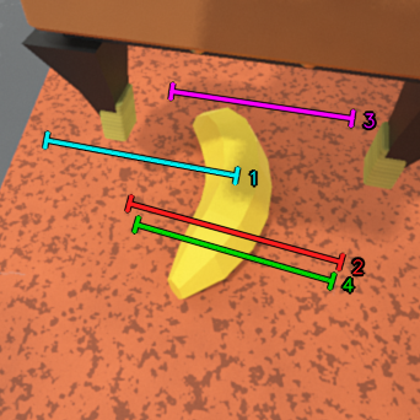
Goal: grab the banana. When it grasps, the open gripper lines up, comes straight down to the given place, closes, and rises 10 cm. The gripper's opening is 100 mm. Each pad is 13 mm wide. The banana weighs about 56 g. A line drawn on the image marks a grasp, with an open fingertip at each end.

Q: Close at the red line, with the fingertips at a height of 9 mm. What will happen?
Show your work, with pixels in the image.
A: Open fingertips: [129, 203] and [340, 262]
Way in: clear.
The fingers overlap it by 18 mm from their tips.
Width at the pads: 31 mm
Once gripped, the pads press on it head-on.
Weight: about 56 g
Center of mass: [227, 184], 26 mm horizontally from the middle of where it's gripped
The pads can hold that.
Answer: It's held firmly, and lifts cleanly.
